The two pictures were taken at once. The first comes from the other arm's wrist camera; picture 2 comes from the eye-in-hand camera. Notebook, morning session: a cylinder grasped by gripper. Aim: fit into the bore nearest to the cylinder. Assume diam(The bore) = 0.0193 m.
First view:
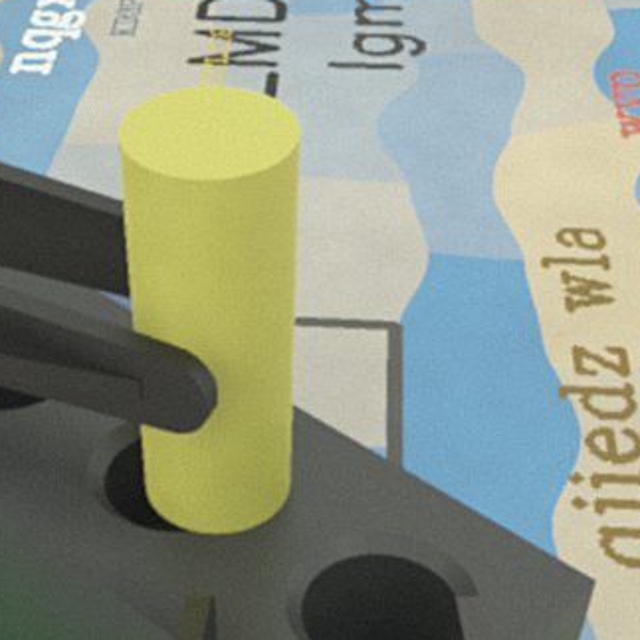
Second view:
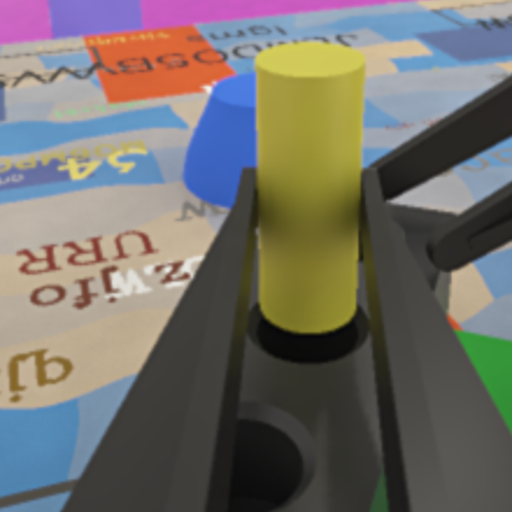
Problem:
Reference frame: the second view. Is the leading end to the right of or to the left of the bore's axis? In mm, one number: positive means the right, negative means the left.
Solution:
0.1
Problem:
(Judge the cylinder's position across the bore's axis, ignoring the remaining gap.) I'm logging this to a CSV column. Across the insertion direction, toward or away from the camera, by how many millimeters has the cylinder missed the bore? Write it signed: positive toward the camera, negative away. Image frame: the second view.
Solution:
-6.1
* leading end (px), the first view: (218, 481)
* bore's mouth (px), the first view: (176, 468)
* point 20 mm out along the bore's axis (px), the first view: (169, 347)
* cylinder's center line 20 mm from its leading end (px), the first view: (214, 360)
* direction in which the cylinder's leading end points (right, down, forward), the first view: [0.01, 0.68, 0.73]
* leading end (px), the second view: (307, 302)
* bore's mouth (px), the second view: (307, 323)
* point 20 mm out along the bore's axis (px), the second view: (307, 230)
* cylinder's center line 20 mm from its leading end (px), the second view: (308, 213)
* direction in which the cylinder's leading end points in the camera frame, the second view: [0.02, 0.91, 0.41]
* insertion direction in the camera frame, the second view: [0.03, 0.91, 0.41]
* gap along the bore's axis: 0.2 mm
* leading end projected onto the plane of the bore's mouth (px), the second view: (307, 303)
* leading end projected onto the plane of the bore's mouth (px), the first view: (218, 482)
